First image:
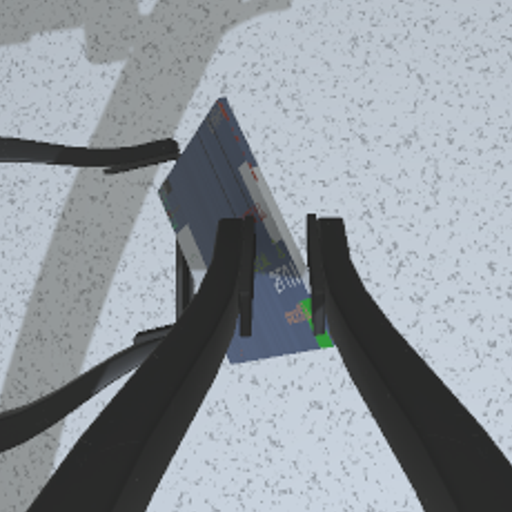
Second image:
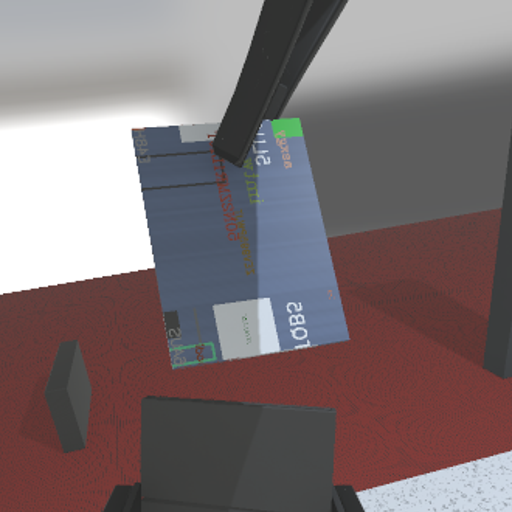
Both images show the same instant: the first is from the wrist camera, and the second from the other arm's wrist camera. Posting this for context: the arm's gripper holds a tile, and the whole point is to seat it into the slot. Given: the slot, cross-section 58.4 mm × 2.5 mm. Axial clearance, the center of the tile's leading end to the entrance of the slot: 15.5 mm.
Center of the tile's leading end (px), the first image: (195, 273)
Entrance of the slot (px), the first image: (185, 244)
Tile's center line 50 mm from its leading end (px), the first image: (238, 241)
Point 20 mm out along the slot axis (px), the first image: (187, 249)
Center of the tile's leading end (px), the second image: (264, 354)
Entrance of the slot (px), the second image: (236, 402)
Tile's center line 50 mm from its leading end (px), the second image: (234, 207)
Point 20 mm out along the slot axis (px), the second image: (238, 339)
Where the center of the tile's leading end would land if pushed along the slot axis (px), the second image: (262, 403)
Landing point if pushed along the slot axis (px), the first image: (193, 268)

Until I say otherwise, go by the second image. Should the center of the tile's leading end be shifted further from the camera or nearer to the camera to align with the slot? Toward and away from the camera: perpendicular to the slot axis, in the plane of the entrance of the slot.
Nearer

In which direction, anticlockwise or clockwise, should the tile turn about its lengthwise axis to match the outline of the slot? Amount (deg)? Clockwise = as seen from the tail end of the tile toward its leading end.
Clockwise, 22°

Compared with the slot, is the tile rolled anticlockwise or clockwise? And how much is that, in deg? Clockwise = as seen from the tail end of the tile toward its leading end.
Anticlockwise, 22°

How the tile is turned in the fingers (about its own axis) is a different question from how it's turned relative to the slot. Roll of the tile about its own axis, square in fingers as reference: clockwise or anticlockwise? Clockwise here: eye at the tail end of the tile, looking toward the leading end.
Anticlockwise

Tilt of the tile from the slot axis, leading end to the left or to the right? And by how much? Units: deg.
Right, 13°

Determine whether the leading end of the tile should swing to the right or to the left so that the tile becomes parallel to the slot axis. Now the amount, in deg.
Left, 13°

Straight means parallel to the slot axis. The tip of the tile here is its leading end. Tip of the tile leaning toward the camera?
Yes

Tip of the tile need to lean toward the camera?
No

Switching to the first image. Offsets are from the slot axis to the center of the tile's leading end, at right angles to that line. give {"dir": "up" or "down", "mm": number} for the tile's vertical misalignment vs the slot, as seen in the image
{"dir": "down", "mm": 8}

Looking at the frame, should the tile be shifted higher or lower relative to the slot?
Higher

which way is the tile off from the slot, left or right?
right

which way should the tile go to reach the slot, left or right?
left
